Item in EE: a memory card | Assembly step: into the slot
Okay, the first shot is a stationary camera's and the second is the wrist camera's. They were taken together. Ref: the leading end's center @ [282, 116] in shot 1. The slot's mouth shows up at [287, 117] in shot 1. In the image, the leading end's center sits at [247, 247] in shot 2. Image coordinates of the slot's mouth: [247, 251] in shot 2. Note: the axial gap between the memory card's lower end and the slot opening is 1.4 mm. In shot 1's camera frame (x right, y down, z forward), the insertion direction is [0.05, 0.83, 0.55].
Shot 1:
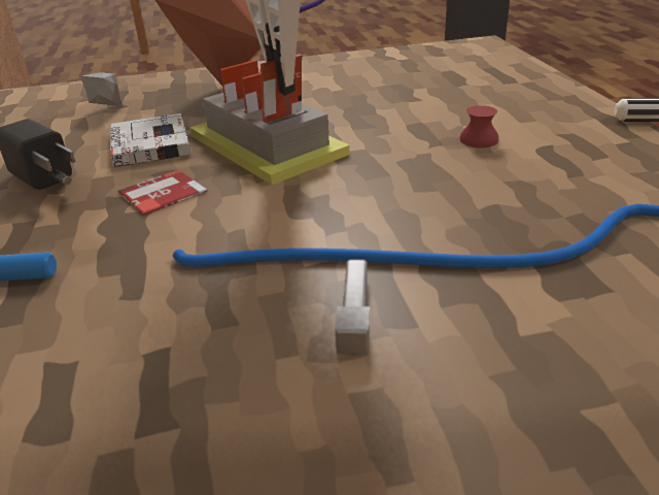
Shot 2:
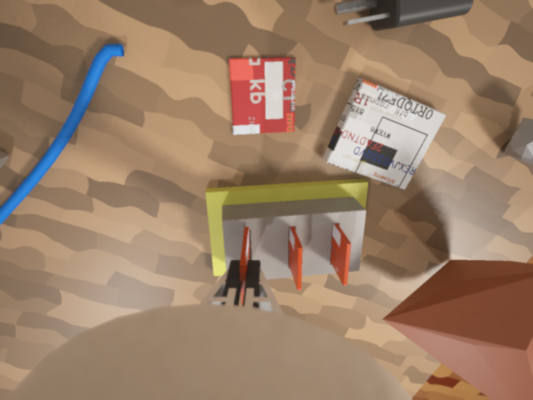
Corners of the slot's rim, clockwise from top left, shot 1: [267, 122], [304, 110], [307, 112], [270, 124]
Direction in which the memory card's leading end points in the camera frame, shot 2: [0.00, -0.41, 0.91]
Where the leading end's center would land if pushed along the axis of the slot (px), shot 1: [282, 119]
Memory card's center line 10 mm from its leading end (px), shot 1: [282, 99]
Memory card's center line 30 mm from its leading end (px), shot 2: [243, 285]
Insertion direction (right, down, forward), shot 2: [-0.12, -0.40, 0.91]

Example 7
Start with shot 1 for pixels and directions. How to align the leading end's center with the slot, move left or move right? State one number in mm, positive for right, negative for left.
2.8

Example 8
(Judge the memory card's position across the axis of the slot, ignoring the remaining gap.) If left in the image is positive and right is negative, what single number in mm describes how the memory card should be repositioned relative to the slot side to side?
-2.8 mm

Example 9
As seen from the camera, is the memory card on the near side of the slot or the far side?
near

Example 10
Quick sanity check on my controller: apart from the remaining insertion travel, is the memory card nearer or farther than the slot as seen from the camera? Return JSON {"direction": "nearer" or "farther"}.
{"direction": "nearer"}
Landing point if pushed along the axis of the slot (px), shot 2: [247, 245]

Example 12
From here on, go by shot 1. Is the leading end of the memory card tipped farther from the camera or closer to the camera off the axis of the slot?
Farther

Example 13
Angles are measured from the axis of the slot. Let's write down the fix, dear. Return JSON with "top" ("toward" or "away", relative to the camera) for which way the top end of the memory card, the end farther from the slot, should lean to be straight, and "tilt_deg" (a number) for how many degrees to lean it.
{"top": "away", "tilt_deg": 6}
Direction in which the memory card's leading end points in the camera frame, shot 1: [-0.04, 0.78, 0.63]

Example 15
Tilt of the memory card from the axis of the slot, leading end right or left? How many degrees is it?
Left, 4°

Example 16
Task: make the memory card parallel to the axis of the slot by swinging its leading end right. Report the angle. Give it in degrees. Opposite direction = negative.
4
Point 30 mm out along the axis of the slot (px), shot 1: [282, 62]
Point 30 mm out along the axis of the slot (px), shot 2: [253, 289]
